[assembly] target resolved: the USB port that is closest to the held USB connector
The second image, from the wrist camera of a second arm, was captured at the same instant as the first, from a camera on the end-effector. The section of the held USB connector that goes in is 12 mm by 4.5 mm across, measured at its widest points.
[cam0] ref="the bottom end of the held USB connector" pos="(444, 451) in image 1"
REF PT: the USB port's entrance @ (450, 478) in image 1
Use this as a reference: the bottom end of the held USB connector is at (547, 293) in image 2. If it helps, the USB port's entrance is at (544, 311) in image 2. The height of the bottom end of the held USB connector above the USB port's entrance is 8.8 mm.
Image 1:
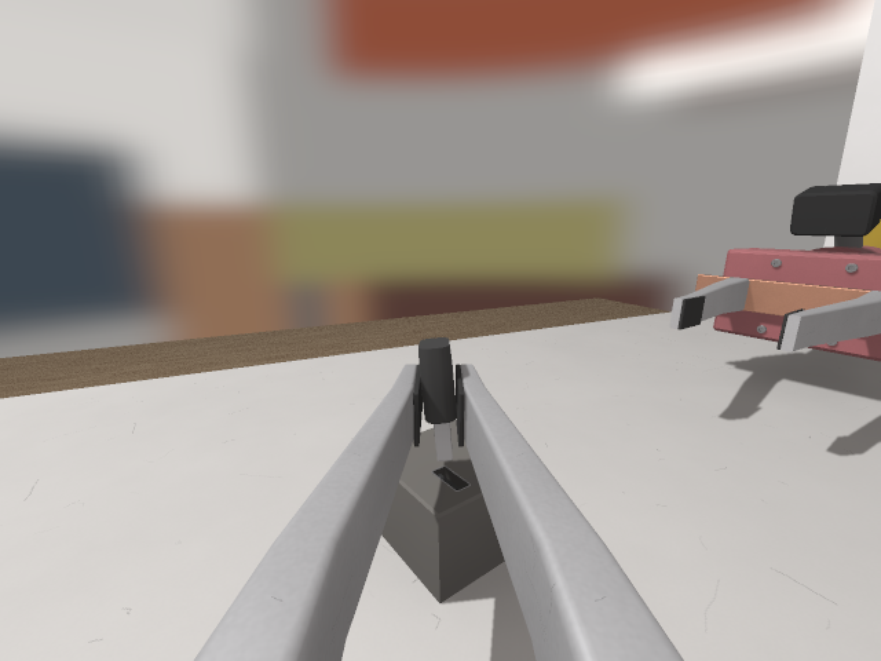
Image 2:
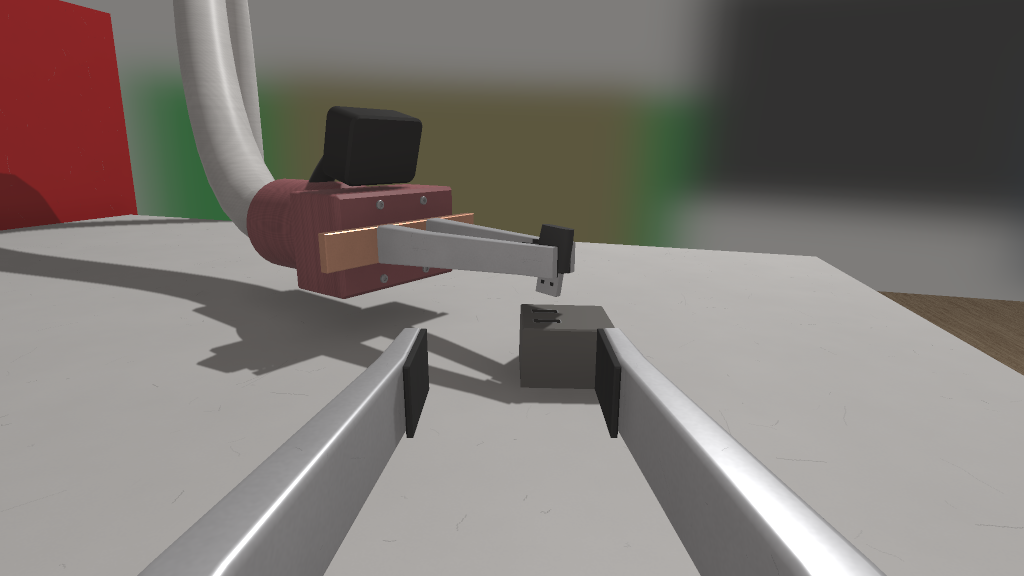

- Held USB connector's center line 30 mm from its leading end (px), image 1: (435, 353)
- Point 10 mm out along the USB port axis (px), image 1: (450, 448)
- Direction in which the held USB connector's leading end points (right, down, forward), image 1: [0.09, 0.98, 0.17]
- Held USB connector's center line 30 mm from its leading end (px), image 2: (557, 233)
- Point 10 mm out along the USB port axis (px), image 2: (545, 291)
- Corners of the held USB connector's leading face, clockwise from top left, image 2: (535, 291), (540, 290), (560, 296), (555, 297)
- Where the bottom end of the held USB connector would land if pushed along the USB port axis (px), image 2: (547, 310)
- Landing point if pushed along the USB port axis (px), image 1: (445, 477)
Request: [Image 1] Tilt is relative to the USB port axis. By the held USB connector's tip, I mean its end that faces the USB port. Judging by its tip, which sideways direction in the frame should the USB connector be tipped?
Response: Left
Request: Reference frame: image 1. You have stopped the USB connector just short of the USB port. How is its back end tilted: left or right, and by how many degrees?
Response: Left, 5°
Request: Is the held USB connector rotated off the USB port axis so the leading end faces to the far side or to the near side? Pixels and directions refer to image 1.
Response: Near side
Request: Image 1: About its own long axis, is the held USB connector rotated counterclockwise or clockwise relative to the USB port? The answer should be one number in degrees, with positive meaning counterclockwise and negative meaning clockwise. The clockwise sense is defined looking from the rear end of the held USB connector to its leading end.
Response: -36
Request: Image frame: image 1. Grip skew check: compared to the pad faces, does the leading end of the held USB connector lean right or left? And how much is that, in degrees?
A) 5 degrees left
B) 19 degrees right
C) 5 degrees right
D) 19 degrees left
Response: C
